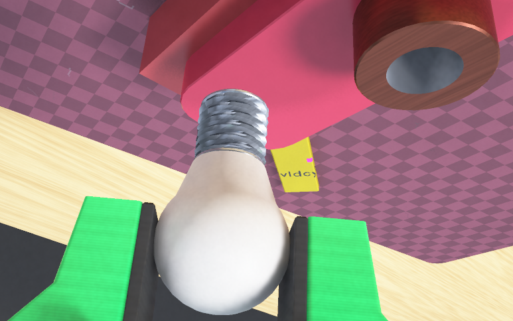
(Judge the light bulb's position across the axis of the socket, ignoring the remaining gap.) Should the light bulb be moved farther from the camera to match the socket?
Yes

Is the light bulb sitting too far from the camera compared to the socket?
No

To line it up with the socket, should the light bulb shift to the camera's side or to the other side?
the other side

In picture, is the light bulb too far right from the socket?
No
